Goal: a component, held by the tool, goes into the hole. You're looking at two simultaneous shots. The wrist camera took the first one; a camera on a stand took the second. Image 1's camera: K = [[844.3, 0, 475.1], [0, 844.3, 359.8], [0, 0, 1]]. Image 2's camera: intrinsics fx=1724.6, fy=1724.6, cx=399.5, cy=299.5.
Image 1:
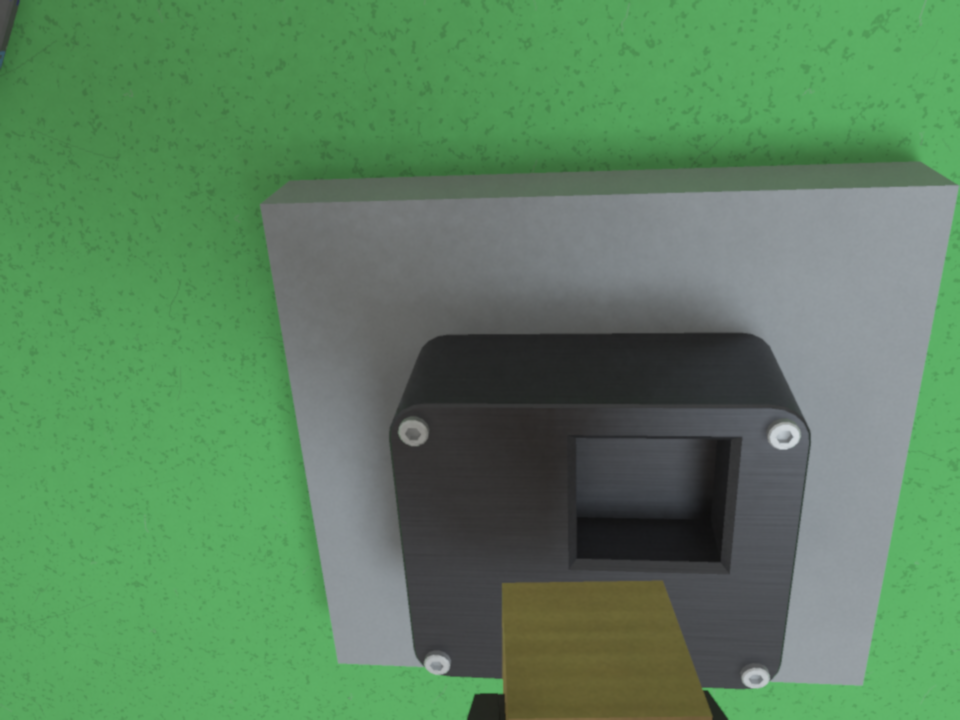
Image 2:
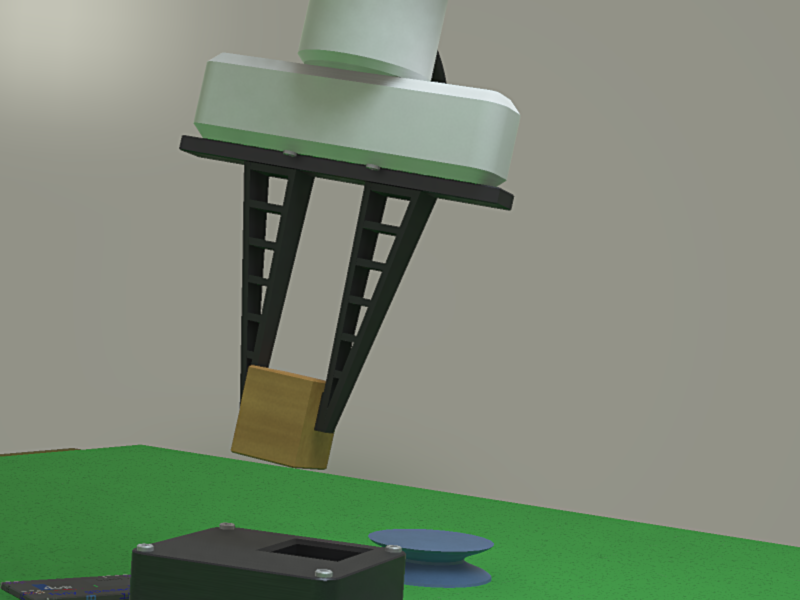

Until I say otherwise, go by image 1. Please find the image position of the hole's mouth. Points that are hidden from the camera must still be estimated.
(650, 506)
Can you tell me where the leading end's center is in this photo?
(580, 646)
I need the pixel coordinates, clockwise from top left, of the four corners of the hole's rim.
(575, 442), (732, 444), (721, 567), (576, 564)
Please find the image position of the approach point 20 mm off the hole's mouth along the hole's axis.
(659, 573)
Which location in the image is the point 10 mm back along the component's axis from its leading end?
(587, 686)
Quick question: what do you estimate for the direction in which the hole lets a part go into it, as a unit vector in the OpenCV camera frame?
[0.11, -0.44, 0.89]
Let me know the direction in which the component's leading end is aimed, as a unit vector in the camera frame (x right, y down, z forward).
[0.00, -0.32, 0.95]
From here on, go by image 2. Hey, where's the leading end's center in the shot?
(278, 461)
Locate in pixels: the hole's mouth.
(315, 549)
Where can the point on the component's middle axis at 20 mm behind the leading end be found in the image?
(290, 407)
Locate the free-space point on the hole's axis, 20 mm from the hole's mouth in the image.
(319, 495)
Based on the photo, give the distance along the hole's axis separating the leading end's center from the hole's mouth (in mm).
31.3
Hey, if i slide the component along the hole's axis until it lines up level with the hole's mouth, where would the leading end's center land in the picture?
(273, 547)
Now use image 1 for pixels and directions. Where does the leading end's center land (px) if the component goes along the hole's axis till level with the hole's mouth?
(579, 532)
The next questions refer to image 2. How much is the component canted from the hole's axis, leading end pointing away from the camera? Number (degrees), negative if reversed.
-3
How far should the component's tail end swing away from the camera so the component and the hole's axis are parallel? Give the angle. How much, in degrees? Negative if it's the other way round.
-3
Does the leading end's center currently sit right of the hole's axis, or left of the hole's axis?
Left
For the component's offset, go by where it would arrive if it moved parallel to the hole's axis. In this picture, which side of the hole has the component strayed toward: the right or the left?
It has strayed toward the left.
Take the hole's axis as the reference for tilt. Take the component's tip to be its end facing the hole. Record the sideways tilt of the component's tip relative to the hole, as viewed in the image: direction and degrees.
Left, 9°
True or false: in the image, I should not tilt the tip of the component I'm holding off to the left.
True
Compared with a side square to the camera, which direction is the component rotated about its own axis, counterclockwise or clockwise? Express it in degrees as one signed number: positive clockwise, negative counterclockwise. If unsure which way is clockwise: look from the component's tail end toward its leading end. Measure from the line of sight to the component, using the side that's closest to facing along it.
27
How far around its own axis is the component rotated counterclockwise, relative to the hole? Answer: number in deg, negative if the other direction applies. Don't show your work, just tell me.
-2
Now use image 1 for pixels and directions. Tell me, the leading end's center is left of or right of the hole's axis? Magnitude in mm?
14.3 mm left
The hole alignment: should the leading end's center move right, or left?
Right
